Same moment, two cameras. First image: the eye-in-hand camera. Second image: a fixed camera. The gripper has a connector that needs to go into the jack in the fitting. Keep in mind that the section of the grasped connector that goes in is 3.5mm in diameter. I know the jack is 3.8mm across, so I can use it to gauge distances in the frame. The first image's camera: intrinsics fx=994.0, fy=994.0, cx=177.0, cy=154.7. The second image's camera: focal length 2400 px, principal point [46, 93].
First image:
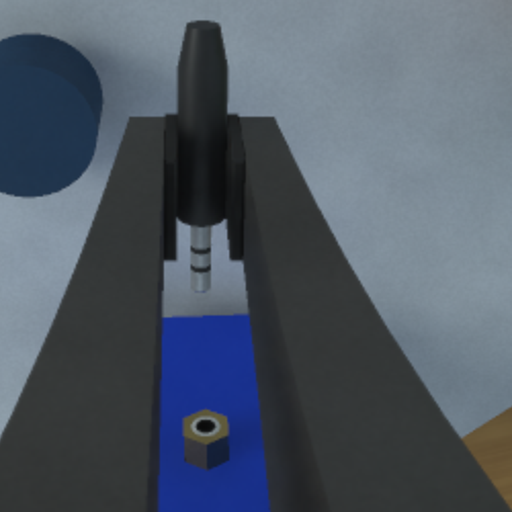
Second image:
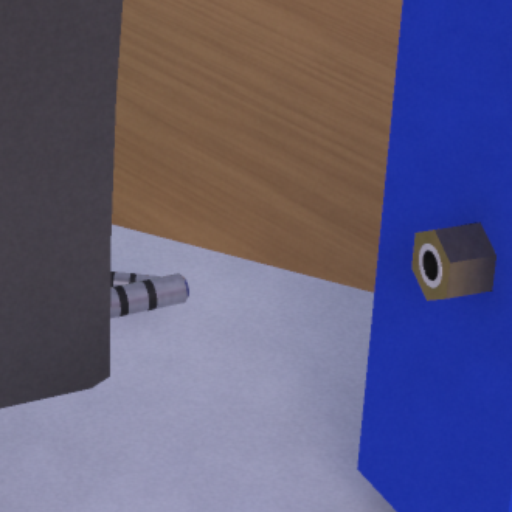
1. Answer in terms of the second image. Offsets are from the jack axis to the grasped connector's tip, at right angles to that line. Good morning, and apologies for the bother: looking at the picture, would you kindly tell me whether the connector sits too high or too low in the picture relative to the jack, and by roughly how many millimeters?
Too high, by 2.2 mm

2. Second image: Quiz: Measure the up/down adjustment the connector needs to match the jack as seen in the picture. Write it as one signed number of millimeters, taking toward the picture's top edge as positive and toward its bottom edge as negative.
-2.2 mm

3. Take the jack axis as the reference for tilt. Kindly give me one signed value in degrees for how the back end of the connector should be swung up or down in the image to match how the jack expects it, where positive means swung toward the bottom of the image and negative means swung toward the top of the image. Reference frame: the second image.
-2.6°

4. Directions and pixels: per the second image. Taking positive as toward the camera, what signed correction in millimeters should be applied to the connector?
-1.4 mm

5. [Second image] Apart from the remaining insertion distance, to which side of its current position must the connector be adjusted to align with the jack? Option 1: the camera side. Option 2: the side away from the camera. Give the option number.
2
